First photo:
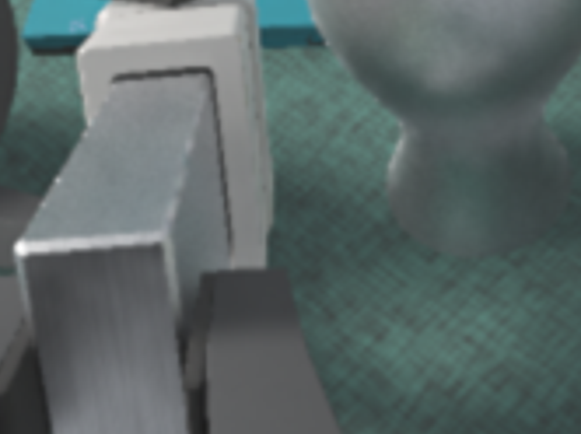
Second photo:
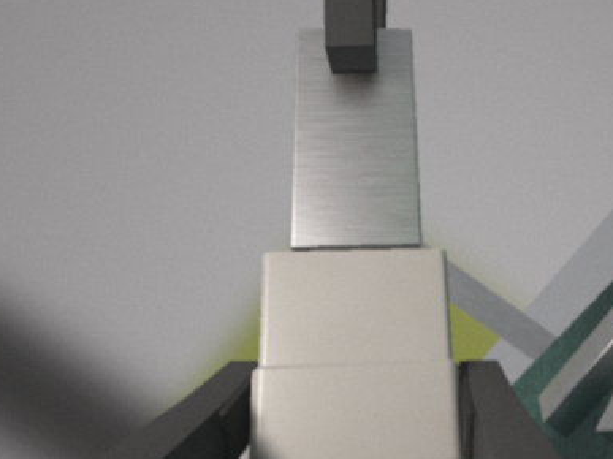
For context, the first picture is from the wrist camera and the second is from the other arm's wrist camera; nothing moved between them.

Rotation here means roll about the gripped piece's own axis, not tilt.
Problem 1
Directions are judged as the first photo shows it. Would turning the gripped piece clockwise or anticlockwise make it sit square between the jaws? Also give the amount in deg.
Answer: 3° clockwise

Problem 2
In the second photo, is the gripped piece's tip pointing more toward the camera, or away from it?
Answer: toward

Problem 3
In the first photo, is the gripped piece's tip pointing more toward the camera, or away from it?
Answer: away
